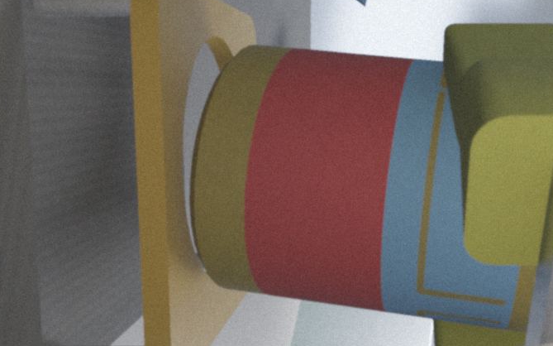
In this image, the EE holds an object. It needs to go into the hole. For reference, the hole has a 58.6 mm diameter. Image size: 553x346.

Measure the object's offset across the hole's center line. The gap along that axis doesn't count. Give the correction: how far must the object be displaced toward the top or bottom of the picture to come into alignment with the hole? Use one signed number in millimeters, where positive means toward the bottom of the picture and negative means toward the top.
-2 mm
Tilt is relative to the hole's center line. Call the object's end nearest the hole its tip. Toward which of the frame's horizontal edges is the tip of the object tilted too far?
Toward the top edge
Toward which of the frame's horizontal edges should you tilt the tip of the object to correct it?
Toward the bottom edge
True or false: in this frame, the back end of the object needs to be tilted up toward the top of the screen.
True
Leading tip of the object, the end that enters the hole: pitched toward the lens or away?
Away
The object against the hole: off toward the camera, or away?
toward the camera
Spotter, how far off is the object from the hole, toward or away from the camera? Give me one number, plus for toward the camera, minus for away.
+6 mm
